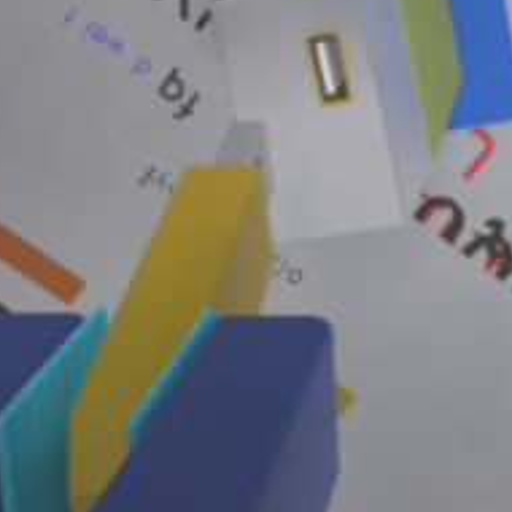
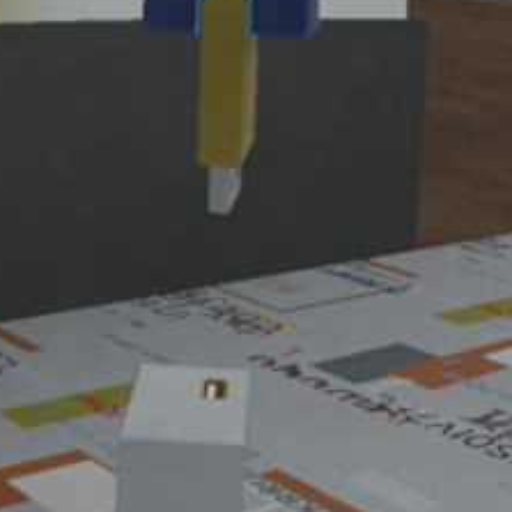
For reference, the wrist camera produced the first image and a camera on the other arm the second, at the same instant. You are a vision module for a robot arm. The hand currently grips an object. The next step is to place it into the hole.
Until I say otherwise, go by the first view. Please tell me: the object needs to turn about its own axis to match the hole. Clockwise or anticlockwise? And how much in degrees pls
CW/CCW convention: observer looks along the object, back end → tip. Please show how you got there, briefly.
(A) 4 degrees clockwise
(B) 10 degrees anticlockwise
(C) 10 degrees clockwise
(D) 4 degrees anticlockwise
Across its tip, its midline runs from [236, 156] to [269, 156]
Matched to the hole, that would run from [237, 159] to [269, 153]
So it's rolled about 10° clockwise
=> B
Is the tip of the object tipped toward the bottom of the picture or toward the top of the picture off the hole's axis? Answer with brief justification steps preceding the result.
Tip at [253, 156]
30 mm back along its center line: [190, 322]
If it were straight, that would be at [165, 258]
The difference has a component of 69.5 px toward the bottom of the picture
At about 8.59 px/mm, that's 69.5 / 8.59 = 8.1 mm
Its back end leans asin(8.1 / 30) = 16° that way, so its tip points toward the top of the picture
=> Up
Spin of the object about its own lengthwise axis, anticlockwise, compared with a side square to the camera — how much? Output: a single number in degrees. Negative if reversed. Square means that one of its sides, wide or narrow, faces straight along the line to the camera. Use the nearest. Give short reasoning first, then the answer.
Across its tip, its midline runs from [236, 156] to [269, 156]
Square to the camera, that would run from [237, 151] to [269, 161]
So it's rolled about 23° anticlockwise
=> 23
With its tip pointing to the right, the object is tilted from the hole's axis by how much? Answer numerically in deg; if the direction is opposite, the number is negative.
-3
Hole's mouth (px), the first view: [329, 68]
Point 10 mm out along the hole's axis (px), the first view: [315, 84]
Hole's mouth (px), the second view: [215, 388]
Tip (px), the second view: [224, 201]
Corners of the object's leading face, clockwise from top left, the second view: [220, 188], [239, 190], [228, 214], [208, 211]
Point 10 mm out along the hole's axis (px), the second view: [217, 348]
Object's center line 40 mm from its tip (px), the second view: [230, 32]
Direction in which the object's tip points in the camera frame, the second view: [0.04, 0.84, 0.54]
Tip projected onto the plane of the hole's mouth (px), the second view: [215, 388]
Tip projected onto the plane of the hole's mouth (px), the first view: [329, 67]
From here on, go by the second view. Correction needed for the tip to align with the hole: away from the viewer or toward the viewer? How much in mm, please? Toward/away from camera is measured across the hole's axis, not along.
Toward, 0.2 mm
